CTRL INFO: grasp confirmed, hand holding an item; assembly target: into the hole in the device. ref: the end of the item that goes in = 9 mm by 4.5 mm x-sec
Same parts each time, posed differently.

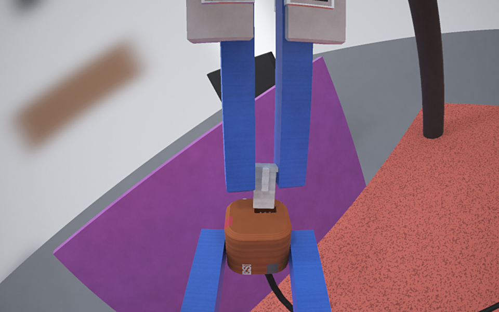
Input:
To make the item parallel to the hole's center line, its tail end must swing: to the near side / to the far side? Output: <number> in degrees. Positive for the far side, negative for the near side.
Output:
-6
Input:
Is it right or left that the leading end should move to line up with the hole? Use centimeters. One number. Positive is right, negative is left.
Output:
0.1
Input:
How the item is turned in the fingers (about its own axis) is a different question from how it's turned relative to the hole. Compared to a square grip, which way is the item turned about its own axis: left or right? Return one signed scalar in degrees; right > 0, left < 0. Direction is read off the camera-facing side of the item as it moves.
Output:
-8
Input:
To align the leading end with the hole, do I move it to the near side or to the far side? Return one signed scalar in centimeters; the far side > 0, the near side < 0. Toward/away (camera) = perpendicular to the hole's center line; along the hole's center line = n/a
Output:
-0.1
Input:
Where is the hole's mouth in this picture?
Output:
(265, 209)
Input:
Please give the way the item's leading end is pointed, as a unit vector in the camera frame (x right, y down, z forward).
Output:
[-0.03, 0.96, 0.28]

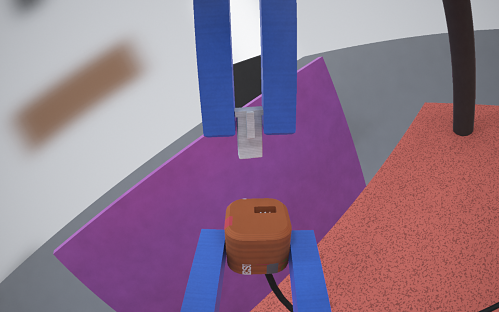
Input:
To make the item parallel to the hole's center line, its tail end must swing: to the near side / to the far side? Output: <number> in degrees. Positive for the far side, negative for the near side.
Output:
4
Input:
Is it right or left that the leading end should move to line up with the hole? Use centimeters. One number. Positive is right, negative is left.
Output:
0.6
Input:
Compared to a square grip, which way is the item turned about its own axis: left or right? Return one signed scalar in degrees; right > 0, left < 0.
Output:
8
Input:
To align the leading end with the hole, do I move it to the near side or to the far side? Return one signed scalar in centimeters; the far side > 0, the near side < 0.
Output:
0.1
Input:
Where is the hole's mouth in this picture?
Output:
(265, 209)
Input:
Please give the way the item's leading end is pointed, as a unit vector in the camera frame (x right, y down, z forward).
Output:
[0.03, 0.90, 0.44]

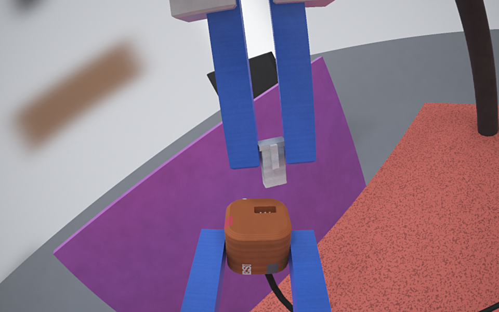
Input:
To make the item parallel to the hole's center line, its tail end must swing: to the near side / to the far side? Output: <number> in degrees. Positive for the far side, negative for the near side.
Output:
4
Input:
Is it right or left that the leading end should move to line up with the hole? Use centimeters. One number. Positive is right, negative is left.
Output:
-0.4
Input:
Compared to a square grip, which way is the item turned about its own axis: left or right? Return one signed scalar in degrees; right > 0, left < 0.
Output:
16
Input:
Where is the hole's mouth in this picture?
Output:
(265, 209)
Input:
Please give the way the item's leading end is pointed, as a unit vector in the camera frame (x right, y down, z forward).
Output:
[0.12, 0.89, 0.44]

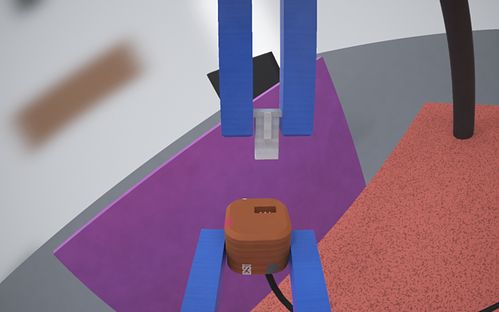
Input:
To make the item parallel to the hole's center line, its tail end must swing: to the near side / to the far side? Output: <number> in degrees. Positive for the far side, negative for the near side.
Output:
0
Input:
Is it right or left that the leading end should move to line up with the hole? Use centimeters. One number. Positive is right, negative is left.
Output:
0.0
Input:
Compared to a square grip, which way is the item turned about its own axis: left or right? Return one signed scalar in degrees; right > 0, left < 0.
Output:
0
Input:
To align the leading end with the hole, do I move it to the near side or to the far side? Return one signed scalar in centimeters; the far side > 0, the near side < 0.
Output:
0.0
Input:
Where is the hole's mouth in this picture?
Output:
(265, 209)
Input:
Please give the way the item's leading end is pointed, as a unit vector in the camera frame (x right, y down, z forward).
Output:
[0.01, 0.92, 0.38]

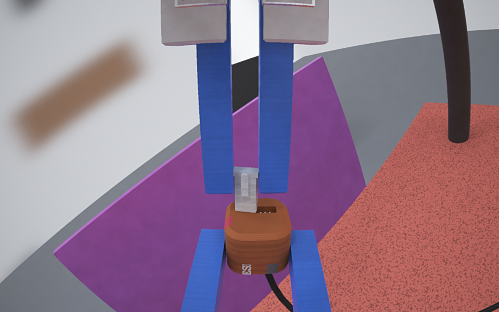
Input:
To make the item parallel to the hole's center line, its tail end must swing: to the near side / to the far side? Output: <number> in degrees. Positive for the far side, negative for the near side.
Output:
0
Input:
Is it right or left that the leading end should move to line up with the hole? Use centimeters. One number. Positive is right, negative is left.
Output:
0.8
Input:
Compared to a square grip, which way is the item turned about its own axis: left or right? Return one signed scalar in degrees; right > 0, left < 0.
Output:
-10
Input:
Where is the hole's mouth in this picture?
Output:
(265, 209)
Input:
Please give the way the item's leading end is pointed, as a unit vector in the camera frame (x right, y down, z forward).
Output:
[0.00, 0.92, 0.38]

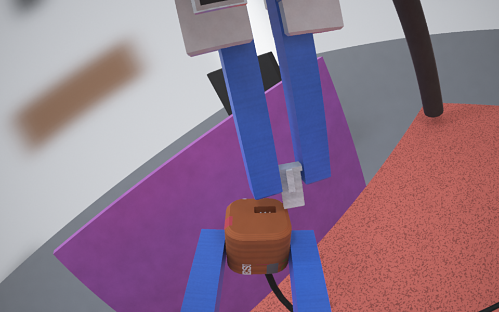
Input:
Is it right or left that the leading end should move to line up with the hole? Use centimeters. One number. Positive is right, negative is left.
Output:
-1.2
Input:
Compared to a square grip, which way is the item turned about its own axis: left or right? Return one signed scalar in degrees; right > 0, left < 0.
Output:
-13
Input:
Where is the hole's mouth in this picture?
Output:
(265, 209)
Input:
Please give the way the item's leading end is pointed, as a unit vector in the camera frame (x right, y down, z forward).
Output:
[0.20, 0.91, 0.37]

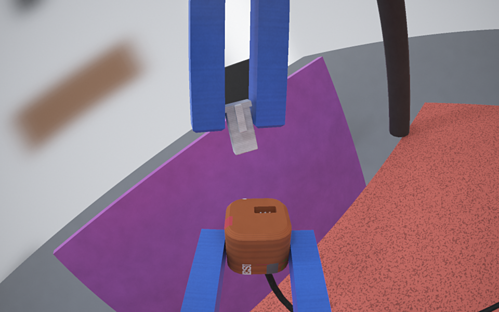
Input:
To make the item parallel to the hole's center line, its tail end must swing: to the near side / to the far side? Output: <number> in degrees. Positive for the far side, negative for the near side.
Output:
1
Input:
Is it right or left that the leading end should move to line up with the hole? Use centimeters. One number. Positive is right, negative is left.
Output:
0.8
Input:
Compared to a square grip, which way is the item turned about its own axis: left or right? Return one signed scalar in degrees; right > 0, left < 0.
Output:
0
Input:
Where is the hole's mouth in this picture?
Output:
(265, 209)
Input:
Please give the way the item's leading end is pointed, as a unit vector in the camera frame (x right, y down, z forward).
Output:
[0.19, 0.91, 0.38]

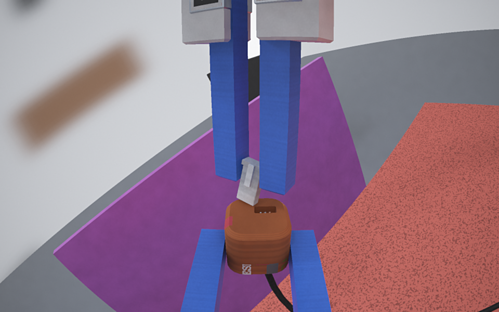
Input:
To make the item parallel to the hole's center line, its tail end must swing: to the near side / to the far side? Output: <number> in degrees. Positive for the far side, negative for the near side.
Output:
0
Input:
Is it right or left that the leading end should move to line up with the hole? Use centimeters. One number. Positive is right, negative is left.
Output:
0.8
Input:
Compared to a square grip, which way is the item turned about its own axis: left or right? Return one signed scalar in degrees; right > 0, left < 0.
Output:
1
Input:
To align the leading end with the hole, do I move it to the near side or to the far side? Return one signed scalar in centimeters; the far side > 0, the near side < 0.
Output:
-0.6
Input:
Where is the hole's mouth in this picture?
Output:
(265, 209)
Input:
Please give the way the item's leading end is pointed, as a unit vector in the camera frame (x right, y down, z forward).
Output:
[-0.20, 0.90, 0.38]
